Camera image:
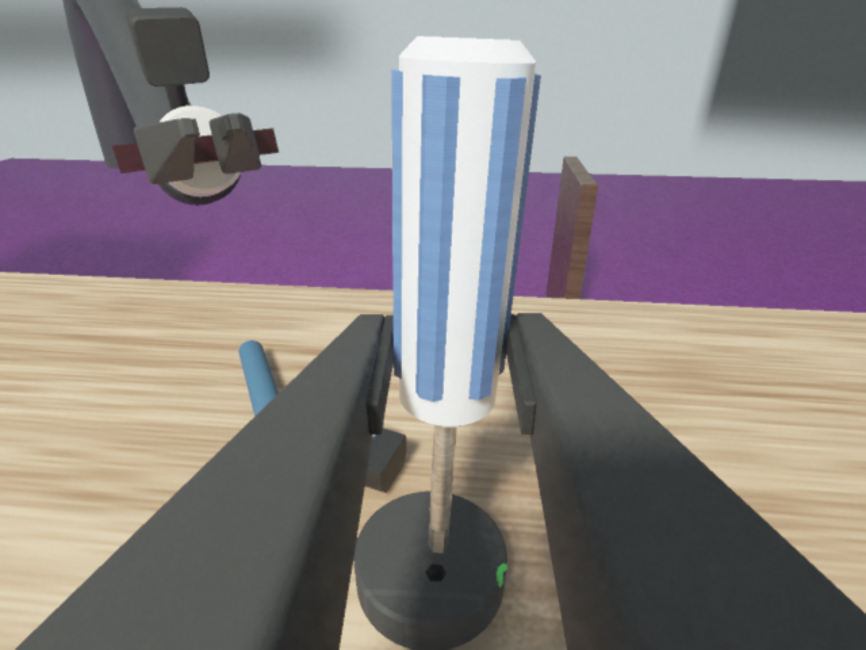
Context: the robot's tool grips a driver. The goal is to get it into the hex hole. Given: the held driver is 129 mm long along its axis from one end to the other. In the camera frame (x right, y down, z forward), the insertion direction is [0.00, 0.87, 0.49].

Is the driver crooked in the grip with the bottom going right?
No
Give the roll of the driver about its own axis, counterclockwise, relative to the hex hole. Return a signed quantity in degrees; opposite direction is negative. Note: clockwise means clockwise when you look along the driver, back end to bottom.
1
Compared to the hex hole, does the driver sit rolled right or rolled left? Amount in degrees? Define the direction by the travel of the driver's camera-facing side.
1 degree right
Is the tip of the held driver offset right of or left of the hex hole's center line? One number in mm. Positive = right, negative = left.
0.6
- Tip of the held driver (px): (438, 545)
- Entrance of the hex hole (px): (435, 572)
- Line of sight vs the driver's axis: 37 degrees
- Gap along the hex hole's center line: 13.3 mm
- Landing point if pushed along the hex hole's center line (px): (437, 574)
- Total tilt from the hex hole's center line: 2 degrees
